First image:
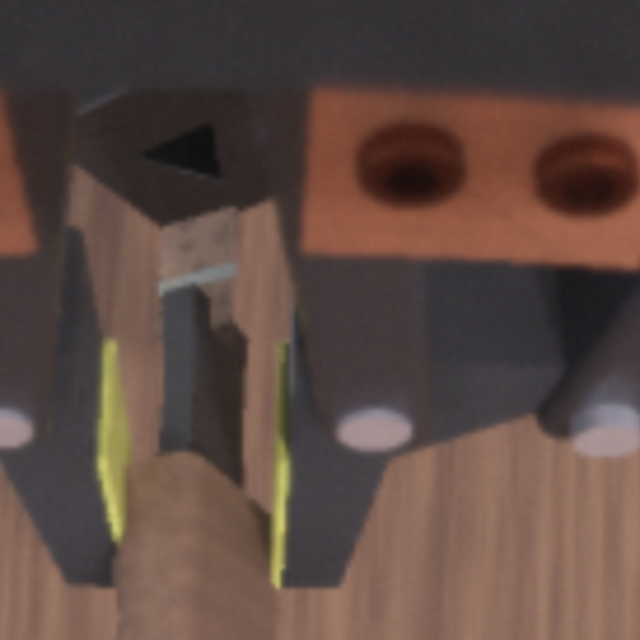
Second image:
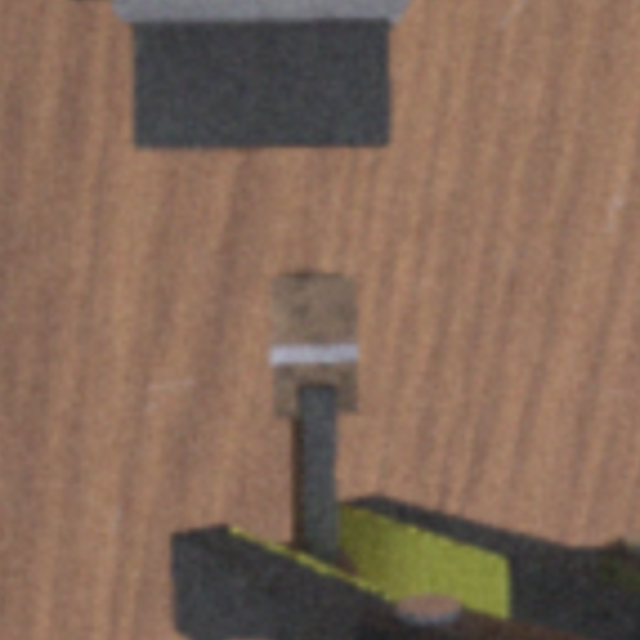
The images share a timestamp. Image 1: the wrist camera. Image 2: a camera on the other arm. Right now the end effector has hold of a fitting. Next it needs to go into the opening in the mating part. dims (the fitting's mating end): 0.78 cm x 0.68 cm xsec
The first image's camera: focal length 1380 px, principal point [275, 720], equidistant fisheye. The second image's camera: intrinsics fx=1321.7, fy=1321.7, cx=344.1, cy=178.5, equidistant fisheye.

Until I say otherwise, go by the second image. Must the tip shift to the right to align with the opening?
no

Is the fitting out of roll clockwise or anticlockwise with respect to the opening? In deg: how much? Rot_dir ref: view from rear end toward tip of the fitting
clockwise, 8°
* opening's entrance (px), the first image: [189, 154]
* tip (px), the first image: [210, 228]
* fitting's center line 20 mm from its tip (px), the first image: [204, 415]
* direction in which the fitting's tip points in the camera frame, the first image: [0.01, -0.97, 0.26]
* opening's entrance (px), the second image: [266, 148]
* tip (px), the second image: [310, 274]
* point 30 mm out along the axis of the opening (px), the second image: [271, 469]
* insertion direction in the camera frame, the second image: [-0.01, -1.00, -0.02]
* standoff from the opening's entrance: 11 mm
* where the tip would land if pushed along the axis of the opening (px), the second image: [308, 148]
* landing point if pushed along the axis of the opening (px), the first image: [213, 134]
